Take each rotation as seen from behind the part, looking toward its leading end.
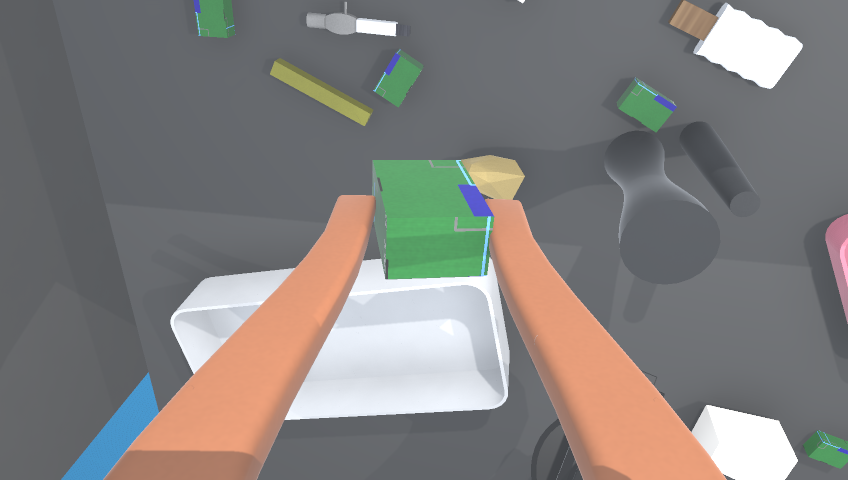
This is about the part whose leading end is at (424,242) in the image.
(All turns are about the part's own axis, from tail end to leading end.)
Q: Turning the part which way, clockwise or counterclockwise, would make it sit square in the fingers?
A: clockwise
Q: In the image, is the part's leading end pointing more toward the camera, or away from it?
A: away
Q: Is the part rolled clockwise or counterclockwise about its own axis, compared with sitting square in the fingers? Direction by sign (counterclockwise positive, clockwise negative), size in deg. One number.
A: 10
